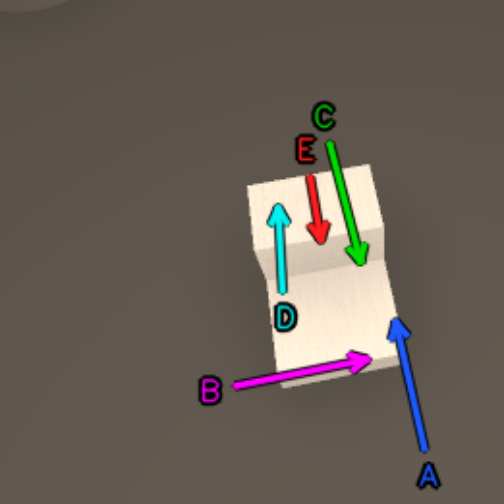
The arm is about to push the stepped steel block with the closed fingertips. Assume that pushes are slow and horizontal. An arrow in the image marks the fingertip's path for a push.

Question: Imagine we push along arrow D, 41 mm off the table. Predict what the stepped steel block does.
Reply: It slides, and turns clockwise by about 35° (seen from above).

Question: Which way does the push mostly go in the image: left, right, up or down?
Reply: up
